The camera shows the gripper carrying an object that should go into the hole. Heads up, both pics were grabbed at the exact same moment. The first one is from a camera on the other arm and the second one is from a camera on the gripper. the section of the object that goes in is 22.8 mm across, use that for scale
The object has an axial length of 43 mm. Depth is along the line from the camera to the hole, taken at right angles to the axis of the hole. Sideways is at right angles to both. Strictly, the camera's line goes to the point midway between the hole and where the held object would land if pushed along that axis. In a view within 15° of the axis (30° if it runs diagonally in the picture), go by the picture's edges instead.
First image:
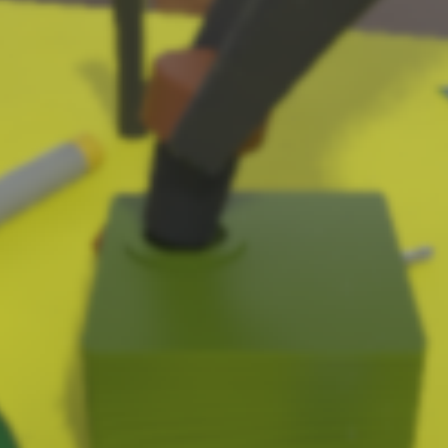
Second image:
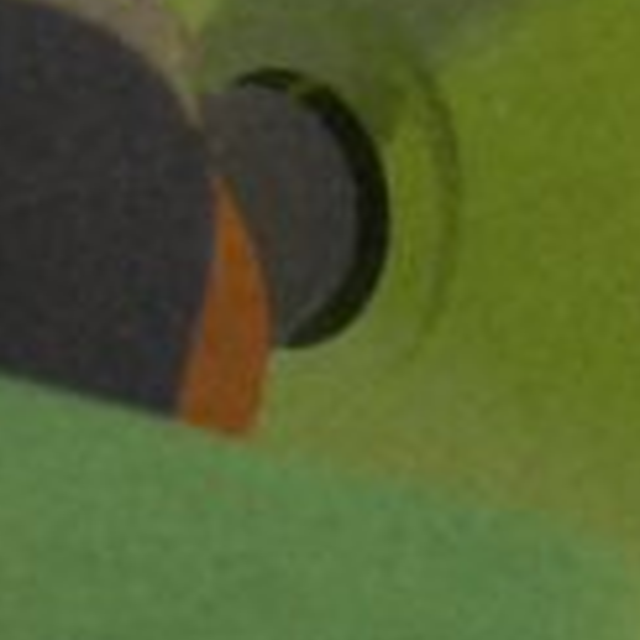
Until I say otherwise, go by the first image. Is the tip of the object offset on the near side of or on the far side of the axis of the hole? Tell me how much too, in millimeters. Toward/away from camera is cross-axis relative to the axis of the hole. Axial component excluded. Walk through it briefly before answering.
The first image: tip at (179, 225), hole at (184, 234)
The second image: tip at (247, 205), hole at (278, 207)
Let g be the gap along the axis, d the offset away from the first image's camera, and s the offset to the right in the first image
s ≈ -1.4 mm
In the first image it looks 2.2 mm out along the axis: 0.9 g + 0.45 d = 2.2
In the second image it looks -0.7 mm across the axis (down is positive): -0.84 d + 0.54 s = -0.7
Solving: g = 2.5 mm, d = -0.1 mm
=> 0.1 mm to the near side
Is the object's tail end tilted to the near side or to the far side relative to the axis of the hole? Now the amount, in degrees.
2° to the near side
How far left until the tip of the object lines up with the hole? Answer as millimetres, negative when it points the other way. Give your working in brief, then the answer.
Tip at (179, 225), hole at (184, 234)
Gap along the axis ≈ 2.5 mm
Pushed straight in, it lands at (179, 234)
Its miss has a component of 5.3 px left
Scale that way ≈ 3.74 px/mm
Offset = 5.3 / 3.74 = 1.4 mm
=> -1.4
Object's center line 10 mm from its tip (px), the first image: (187, 192)
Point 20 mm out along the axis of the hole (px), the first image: (183, 164)
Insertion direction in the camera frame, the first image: [0.04, 0.84, 0.55]
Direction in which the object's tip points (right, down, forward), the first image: [-0.19, 0.80, 0.56]
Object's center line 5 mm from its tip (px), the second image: (219, 222)
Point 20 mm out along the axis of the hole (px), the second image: (114, 247)
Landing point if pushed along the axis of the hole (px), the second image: (265, 201)
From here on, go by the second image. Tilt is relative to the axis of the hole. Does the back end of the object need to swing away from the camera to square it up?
Yes
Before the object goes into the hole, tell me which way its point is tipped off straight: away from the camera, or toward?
Away
